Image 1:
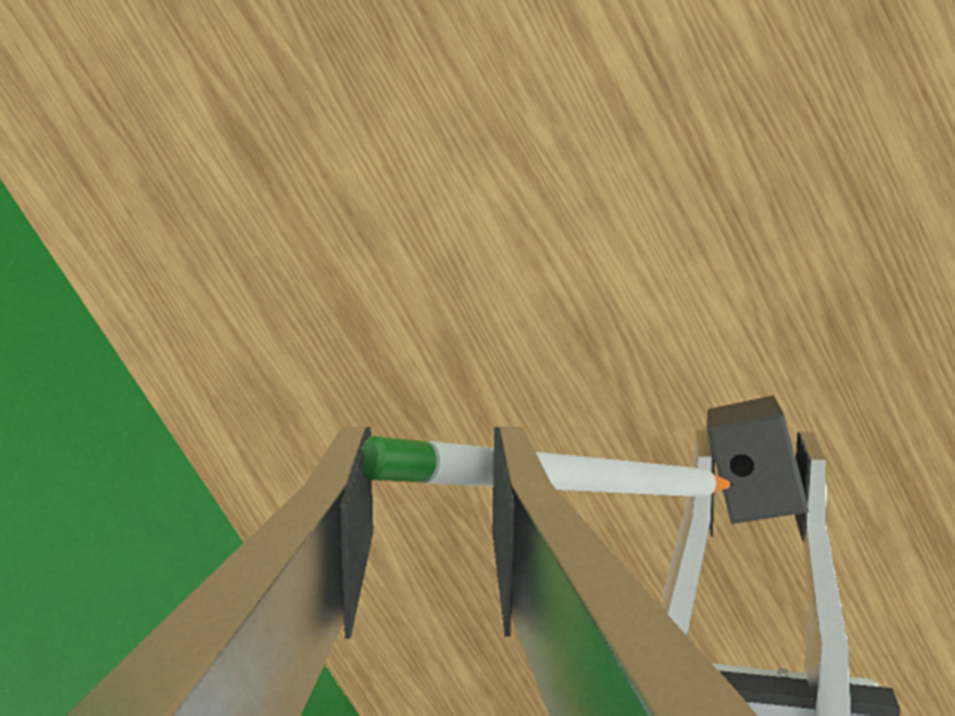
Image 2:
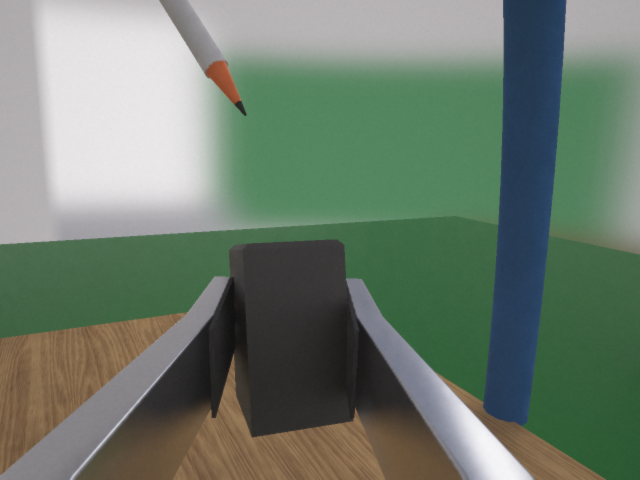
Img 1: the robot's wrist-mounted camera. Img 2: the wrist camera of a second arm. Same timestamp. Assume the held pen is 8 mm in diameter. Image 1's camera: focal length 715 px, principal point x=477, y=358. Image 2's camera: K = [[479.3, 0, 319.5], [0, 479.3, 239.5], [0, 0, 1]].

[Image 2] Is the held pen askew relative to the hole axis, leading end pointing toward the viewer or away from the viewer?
toward
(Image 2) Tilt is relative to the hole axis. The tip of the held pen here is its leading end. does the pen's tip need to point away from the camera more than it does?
yes
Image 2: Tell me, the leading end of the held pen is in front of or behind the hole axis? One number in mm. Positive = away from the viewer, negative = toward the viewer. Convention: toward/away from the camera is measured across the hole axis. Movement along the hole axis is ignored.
+3.0
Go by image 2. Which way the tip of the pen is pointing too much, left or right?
It points too much to the right.
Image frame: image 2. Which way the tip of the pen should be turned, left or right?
It should be turned to the left.
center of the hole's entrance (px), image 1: x=741, y=465
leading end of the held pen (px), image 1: x=733, y=484
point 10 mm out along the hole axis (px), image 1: x=742, y=472
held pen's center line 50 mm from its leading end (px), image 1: x=641, y=478
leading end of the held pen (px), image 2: x=245, y=115
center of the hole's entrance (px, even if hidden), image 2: x=263, y=243
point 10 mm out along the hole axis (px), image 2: x=262, y=209
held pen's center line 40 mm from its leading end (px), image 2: x=184, y=18
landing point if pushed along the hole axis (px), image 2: x=252, y=243
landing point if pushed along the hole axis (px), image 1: x=730, y=457
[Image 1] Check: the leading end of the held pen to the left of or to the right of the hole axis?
left
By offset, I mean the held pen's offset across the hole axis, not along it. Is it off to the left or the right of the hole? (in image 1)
left
